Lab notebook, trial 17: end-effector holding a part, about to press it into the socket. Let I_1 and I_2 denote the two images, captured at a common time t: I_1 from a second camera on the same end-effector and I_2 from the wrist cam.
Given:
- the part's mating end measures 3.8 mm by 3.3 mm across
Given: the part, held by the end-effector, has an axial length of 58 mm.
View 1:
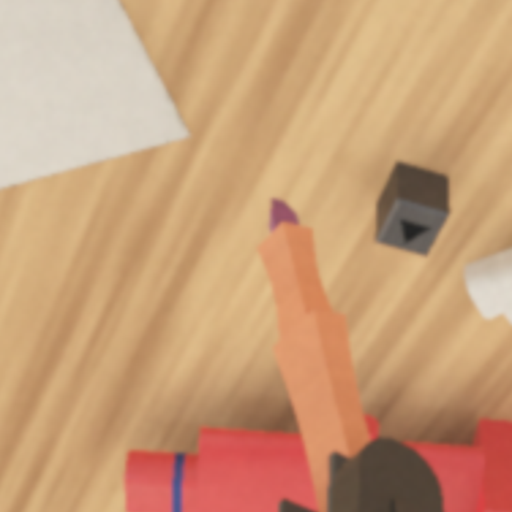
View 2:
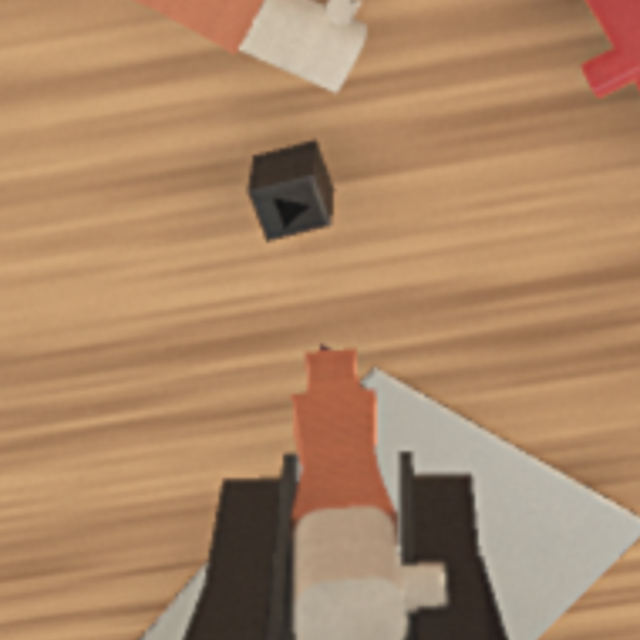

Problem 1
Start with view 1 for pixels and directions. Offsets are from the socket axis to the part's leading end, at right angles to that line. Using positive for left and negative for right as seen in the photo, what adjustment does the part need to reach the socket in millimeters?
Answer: -16.7 mm
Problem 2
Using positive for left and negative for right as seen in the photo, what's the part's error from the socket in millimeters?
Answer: +16.7 mm
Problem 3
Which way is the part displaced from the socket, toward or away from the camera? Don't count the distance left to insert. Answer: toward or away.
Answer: toward
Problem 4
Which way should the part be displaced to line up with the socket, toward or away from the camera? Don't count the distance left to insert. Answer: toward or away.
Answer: away
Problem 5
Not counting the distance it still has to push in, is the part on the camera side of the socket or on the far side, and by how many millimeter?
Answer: On the camera side, 6.2 mm.
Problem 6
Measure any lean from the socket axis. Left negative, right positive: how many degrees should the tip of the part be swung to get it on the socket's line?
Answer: 14.7°
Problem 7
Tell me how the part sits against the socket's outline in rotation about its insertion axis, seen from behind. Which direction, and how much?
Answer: Clockwise, 14.6 degrees
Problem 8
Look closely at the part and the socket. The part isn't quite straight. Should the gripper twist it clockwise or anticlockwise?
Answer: anticlockwise
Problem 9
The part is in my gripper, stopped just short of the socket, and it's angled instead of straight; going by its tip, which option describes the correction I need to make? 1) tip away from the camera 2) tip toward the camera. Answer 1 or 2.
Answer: 1
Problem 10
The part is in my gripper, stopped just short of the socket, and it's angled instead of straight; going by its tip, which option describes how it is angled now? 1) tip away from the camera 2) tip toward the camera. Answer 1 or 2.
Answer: 2
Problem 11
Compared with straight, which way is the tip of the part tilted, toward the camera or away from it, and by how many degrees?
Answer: Toward the camera, 15.5°
